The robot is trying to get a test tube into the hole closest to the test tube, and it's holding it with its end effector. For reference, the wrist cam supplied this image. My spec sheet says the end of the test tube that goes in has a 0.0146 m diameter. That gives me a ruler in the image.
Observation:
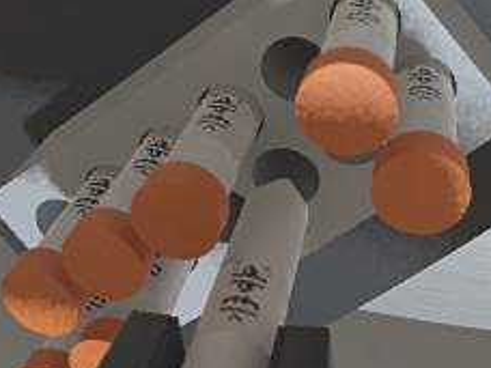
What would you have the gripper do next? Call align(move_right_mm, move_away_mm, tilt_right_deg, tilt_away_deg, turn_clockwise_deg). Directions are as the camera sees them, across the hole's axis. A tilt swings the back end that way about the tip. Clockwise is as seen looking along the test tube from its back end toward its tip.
align(-0.3, -0.2, 0, 0, 0)
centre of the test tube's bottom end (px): (284, 184)
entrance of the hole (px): (285, 177)
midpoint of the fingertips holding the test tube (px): (232, 351)
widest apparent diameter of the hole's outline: 69 px
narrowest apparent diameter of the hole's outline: 57 px
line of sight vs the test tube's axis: 30.5°
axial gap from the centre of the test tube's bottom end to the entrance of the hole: 3.0 mm
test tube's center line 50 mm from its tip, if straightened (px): (247, 305)
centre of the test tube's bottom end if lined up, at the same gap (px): (283, 183)
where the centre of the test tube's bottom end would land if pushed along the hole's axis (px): (286, 178)
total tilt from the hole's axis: 0.0°
